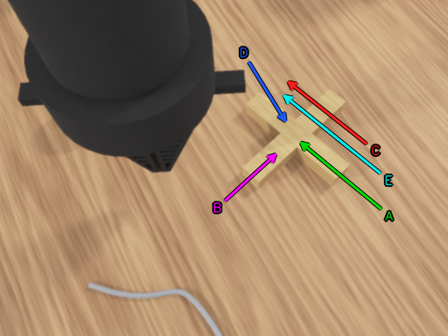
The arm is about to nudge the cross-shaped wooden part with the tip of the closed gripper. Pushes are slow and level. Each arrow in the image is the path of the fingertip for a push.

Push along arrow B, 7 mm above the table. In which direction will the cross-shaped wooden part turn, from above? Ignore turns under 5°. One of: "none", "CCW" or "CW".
none
